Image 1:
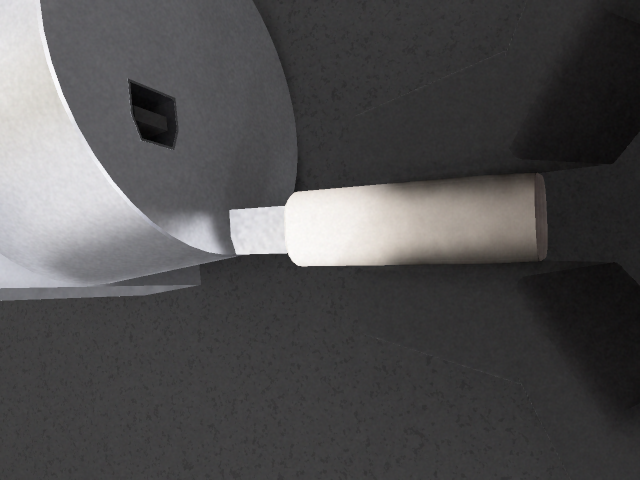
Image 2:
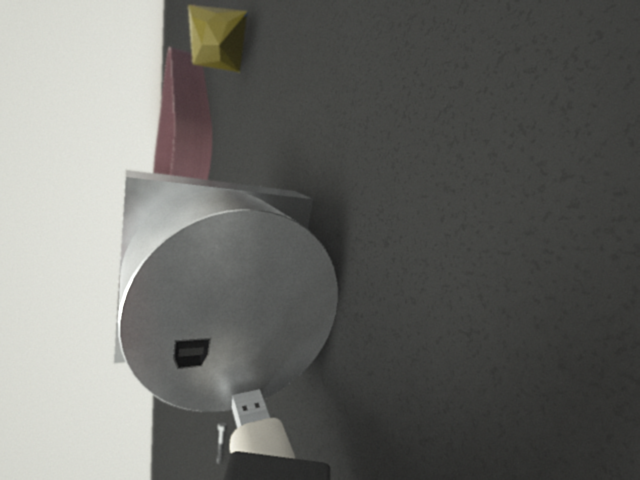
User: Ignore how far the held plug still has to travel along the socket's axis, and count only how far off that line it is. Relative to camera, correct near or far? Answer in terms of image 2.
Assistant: Near

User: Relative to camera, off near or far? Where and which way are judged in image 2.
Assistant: Far

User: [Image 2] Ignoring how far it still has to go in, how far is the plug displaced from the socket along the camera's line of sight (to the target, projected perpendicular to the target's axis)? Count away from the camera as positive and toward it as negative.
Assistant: +21.4 mm

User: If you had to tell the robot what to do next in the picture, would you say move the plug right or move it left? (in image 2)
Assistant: I'd say move it left.

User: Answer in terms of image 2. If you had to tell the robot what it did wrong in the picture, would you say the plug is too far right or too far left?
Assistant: I'd say it's too far right.

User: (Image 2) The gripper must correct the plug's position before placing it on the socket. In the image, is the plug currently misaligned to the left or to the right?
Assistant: To the right

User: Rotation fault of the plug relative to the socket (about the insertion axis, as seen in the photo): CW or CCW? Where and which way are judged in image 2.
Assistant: CCW

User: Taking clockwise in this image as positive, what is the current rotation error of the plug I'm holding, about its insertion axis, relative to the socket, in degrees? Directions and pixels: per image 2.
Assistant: -6°

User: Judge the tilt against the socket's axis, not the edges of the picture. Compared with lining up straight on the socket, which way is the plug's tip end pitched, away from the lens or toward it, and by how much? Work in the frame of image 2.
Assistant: Toward the lens, 8°

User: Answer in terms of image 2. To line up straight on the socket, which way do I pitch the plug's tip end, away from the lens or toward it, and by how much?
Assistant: Away from the lens, 8°

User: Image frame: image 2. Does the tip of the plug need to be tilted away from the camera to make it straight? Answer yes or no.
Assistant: yes

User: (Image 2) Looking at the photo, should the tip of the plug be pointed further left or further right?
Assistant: It should be pointed further left.

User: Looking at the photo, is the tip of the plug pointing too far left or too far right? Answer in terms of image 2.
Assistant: It's pointing too far right.
